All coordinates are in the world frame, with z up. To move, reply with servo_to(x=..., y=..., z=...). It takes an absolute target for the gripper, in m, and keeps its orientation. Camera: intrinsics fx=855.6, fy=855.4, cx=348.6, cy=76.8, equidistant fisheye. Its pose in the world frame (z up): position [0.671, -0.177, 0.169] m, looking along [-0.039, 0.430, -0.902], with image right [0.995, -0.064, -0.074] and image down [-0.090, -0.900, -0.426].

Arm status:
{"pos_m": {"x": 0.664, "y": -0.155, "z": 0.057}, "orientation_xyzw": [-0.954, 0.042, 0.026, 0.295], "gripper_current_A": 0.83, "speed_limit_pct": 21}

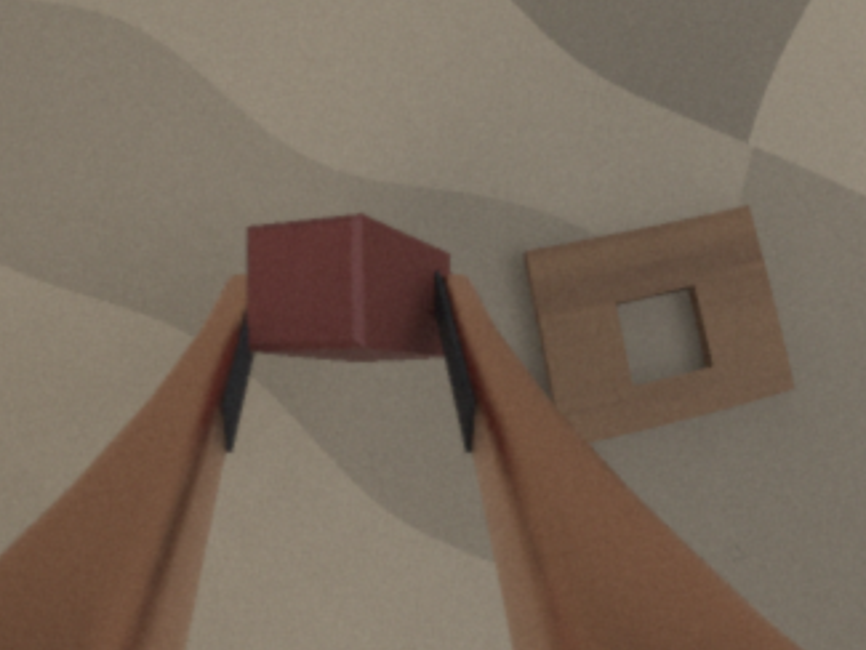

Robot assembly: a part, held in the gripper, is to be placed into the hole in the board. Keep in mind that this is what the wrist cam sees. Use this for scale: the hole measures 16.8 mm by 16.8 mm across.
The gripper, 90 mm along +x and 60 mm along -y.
servo_to(x=0.754, y=-0.215, z=0.057)
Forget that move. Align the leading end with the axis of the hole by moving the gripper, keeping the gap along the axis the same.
servo_to(x=0.714, y=-0.159, z=0.057)
